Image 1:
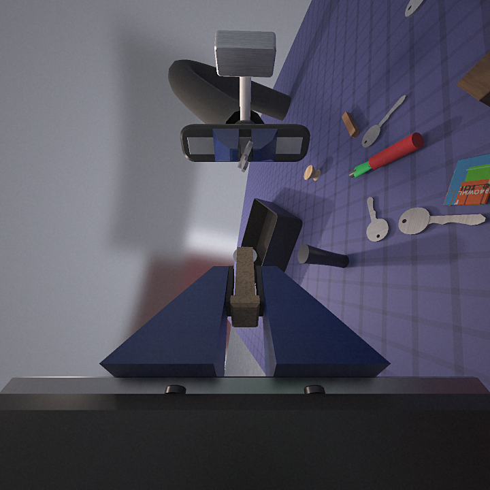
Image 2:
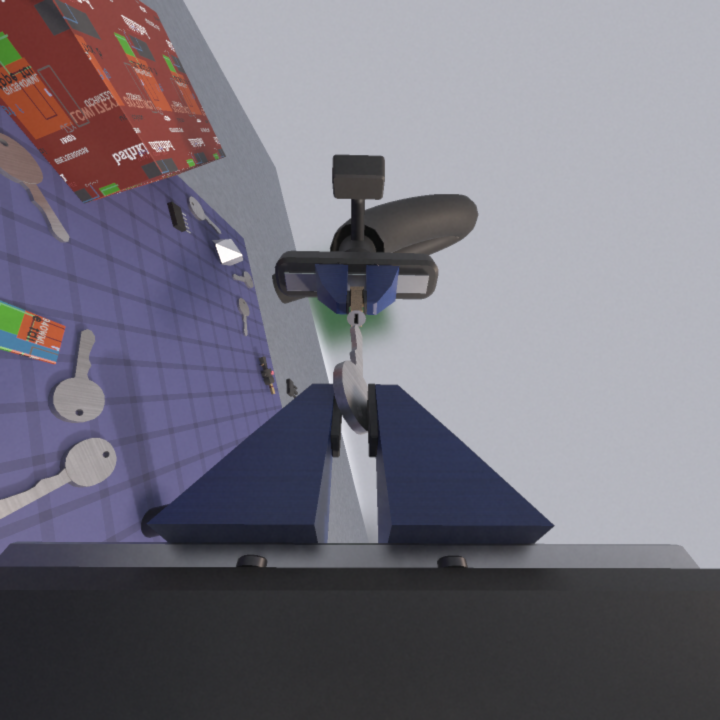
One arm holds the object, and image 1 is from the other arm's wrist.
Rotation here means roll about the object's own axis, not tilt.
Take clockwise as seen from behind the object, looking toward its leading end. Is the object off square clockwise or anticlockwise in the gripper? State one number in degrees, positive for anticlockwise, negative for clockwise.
27.7

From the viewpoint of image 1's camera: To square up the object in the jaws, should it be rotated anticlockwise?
Yes

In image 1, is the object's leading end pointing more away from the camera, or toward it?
Toward

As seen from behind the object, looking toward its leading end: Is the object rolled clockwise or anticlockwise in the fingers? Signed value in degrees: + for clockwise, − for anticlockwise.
-27.7

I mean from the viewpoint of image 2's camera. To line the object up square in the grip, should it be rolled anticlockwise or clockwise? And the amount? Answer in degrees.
27.7° clockwise
